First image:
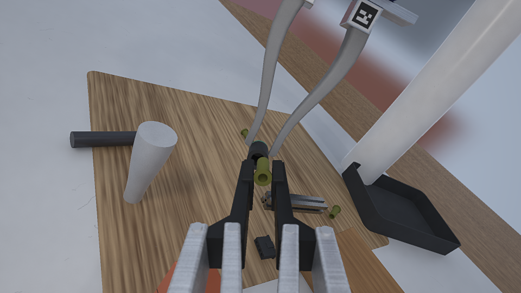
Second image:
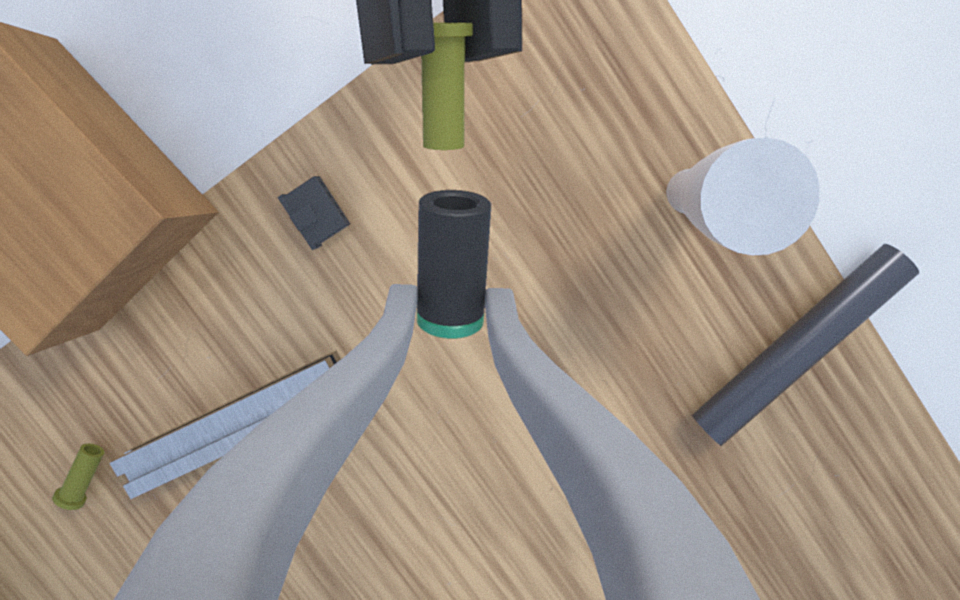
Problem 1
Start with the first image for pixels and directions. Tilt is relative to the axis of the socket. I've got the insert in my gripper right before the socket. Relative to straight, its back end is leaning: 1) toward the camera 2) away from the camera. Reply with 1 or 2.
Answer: 2

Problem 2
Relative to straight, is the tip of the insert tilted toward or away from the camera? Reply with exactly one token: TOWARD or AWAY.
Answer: TOWARD

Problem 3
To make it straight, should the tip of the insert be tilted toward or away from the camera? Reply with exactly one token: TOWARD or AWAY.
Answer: AWAY

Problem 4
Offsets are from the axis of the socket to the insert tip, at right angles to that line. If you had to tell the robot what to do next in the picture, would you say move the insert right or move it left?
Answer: I'd say move it left.

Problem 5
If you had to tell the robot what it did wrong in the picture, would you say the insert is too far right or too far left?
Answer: I'd say it's too far right.

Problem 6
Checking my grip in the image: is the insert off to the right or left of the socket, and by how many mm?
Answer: Right, 4.0 mm

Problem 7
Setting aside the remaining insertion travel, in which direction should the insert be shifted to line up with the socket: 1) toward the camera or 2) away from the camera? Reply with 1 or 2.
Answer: 2

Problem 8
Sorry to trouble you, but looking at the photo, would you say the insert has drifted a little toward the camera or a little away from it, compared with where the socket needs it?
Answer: toward
